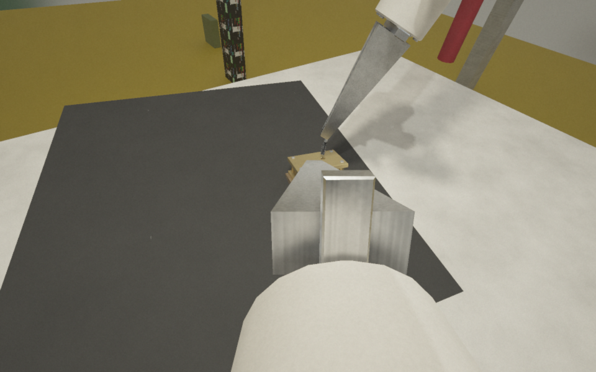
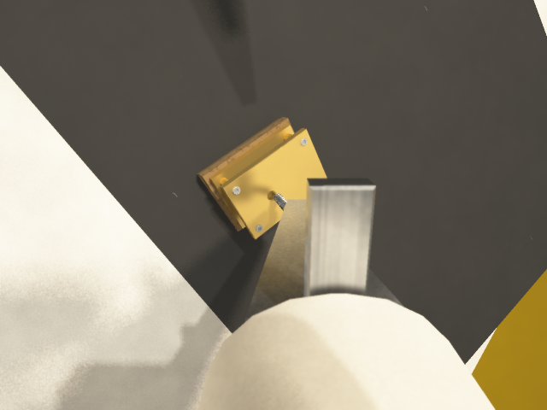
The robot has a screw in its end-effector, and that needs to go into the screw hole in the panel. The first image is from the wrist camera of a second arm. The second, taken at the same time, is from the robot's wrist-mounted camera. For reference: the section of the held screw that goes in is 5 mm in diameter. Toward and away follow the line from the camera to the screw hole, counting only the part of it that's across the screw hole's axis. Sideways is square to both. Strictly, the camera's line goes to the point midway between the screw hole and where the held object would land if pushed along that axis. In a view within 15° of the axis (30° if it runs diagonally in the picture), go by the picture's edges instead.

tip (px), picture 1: (322, 154)
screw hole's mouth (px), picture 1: (322, 158)
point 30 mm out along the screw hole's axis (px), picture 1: (323, 134)
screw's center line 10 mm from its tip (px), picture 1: (324, 146)
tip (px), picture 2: (277, 197)
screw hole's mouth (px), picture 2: (271, 195)
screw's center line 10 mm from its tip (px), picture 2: (283, 204)
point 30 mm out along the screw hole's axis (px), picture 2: (299, 212)
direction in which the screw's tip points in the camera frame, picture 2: [-0.34, -0.41, 0.85]
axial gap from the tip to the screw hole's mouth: 5.5 mm
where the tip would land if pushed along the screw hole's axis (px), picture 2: (272, 194)
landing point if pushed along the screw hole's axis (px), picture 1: (322, 158)
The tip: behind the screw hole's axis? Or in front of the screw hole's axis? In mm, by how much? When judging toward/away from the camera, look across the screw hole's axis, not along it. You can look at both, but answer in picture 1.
0.8 mm in front
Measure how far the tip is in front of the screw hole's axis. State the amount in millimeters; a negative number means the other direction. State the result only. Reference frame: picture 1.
0.8
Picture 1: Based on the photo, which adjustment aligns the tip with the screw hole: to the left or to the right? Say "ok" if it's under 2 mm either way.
ok
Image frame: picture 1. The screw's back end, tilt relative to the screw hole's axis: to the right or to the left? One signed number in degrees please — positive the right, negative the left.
9.9
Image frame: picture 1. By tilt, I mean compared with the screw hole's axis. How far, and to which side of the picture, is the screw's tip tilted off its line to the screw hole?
9.9° to the left
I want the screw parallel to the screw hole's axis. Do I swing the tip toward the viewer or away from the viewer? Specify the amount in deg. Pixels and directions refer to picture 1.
5.3° away
